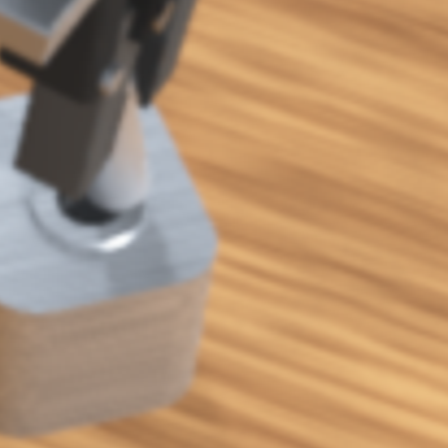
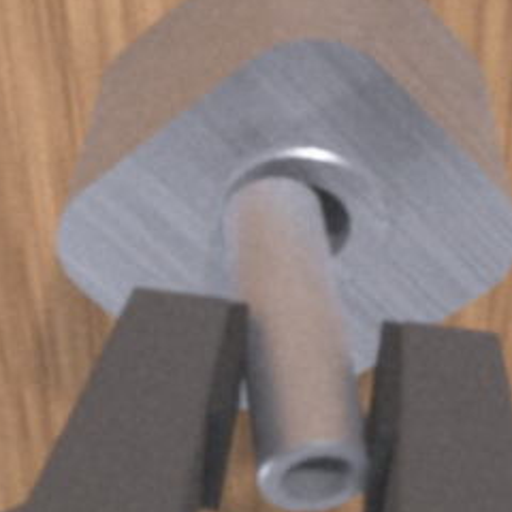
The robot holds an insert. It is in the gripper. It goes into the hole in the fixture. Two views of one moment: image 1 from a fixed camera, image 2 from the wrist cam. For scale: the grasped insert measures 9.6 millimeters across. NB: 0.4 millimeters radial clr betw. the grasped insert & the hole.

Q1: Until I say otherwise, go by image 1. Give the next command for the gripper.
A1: Tilt the insert's rear end 11 deg right and 6 deg away from the camera, pivoting on its tip. Shift the insert 3.8 mm left and 1.8 mm towards the camera. Then slide it straight in.
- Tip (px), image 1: [117, 184]
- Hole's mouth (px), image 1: [89, 200]
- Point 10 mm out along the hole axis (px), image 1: [96, 156]
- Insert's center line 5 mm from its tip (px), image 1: [114, 164]
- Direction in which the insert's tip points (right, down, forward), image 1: [0.17, 0.59, 0.79]
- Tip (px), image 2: [272, 214]
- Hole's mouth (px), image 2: [300, 226]
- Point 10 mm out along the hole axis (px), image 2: [299, 288]
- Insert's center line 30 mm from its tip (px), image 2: [316, 472]
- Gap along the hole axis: 2.4 mm
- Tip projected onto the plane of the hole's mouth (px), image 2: [272, 200]
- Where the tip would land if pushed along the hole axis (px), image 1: [116, 194]
